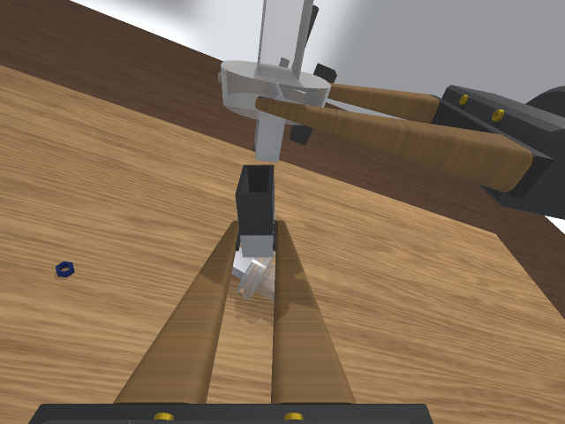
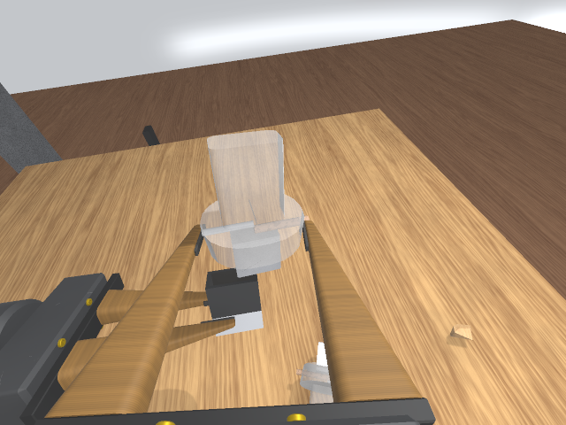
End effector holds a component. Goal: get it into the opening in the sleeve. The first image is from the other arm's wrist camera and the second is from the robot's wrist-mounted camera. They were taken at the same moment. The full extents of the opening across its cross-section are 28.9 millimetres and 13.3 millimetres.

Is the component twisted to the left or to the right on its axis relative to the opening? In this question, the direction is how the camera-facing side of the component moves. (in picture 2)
Right
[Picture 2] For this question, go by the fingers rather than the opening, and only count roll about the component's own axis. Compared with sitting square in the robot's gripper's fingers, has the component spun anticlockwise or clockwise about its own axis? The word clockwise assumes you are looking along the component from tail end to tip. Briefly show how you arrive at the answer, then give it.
Across its tip, its midline runs from (237,270) to (277,262)
Square in the fingers, that would run from (237,267) to (278,265)
So it's rolled about 13° anticlockwise
Answer: Anticlockwise
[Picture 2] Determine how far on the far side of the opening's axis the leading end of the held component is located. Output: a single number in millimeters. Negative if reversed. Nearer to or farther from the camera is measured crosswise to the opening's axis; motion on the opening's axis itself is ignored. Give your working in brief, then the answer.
Picture 2: tip at (257,266), opening at (231,276)
Picture 1: tip at (265,151), opening at (256,178)
Let g be the gap along the axis, d the offset away from picture 2's camera, and s the offset to the right in picture 2
s ≈ 17.8 mm
In picture 2 it looks 2.5 mm out along the axis: 0.8 g + 0.6 d - 0.04 s = 2.5
In picture 1 it looks 6.2 mm across the axis (right is positive): -1.0 d + 0.06 s = 6.2
Solving: g = 7.9 mm, d = -5.1 mm
Answer: -5.1
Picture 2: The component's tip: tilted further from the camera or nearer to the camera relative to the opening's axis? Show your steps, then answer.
Tip at (257,266)
50 mm back along its center line: (251,202)
If it were straight, that would be at (249,195)
The difference has a component of 5.6 px nearer to the camera
At about 0.67 px/mm, that's 5.6 / 0.67 = 8.4 mm
Its tail end leans asin(8.4 / 50) = 10° that way, so its tip points further from the camera
Answer: Further
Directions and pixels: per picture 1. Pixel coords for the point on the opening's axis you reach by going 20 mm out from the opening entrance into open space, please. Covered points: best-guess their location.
(254,142)
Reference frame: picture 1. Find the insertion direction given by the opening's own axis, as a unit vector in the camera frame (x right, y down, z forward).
[0.00, 0.82, 0.58]
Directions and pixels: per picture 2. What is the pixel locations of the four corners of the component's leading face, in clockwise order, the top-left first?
(236,264), (275,256), (279,268), (238,277)
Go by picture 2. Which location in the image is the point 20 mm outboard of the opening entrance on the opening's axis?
(227,251)
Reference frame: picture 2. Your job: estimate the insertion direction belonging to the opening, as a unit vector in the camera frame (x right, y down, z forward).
[0.06, 0.90, 0.43]
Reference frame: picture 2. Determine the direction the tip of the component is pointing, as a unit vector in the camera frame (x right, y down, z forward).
[0.02, 0.82, 0.57]
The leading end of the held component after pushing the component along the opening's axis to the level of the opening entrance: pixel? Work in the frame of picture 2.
(259,276)
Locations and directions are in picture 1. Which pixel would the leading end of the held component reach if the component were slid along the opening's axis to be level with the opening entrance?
(265,163)
